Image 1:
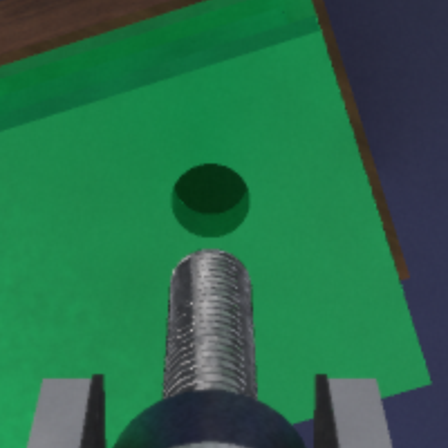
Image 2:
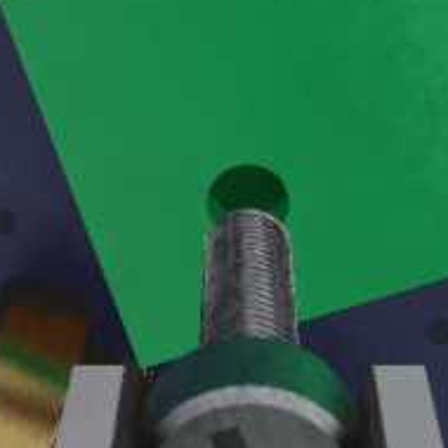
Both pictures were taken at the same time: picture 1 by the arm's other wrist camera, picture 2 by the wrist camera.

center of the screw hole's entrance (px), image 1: (210, 201)
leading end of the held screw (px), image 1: (210, 284)
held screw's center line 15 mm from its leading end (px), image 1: (210, 360)
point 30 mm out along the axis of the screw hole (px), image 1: (210, 327)
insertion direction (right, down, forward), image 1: [0.00, -0.29, 0.96]
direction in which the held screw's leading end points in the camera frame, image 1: [0.00, -0.30, 0.95]
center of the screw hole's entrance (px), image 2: (247, 203)
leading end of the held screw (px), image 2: (248, 247)
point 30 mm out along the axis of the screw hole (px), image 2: (247, 341)
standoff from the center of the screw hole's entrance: 16.1 mm
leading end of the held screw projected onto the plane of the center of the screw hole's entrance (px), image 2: (248, 182)
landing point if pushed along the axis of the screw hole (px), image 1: (210, 220)
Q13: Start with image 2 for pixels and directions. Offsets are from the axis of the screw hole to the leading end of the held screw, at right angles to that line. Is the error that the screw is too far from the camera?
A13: No
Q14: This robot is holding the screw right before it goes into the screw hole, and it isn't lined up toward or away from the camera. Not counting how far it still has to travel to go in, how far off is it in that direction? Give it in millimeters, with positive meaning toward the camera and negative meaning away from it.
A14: +2.3 mm
